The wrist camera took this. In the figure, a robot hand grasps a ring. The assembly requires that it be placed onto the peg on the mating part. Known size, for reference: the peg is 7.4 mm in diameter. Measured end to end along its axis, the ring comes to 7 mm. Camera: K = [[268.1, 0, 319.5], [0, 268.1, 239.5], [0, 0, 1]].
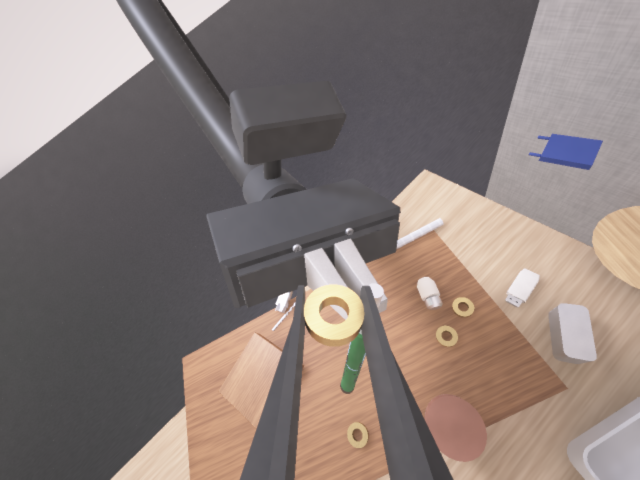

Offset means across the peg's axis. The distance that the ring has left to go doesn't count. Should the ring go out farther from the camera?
Yes
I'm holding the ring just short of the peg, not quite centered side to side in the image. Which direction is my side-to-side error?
Leftward.
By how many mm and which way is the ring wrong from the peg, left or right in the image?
14.3 mm left
